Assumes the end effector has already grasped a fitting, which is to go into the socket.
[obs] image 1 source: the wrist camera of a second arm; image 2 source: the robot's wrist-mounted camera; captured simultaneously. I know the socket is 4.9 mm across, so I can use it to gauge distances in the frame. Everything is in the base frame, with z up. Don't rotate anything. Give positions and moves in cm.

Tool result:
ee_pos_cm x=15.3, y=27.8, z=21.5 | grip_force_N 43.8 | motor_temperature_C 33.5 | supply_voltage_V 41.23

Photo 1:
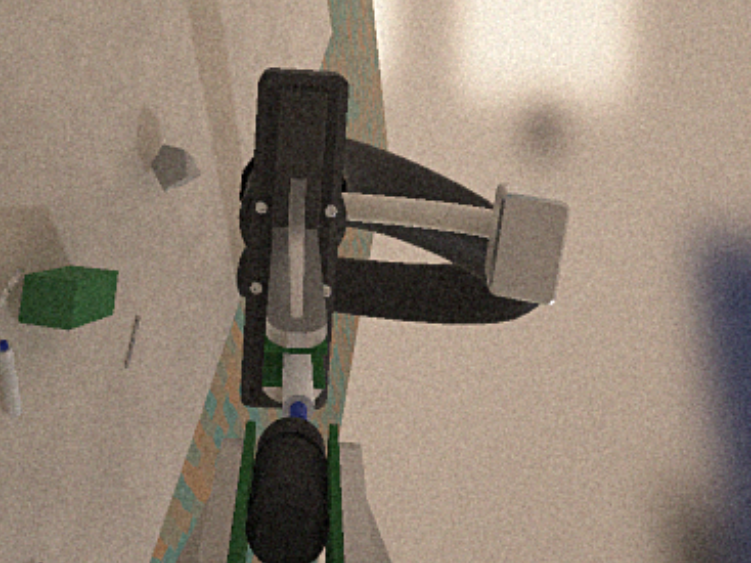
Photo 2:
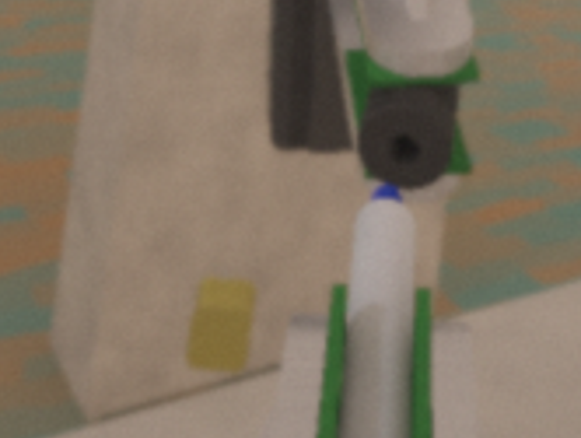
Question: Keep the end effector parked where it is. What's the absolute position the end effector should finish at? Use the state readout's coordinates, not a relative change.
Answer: x=15.3, y=27.8, z=21.5
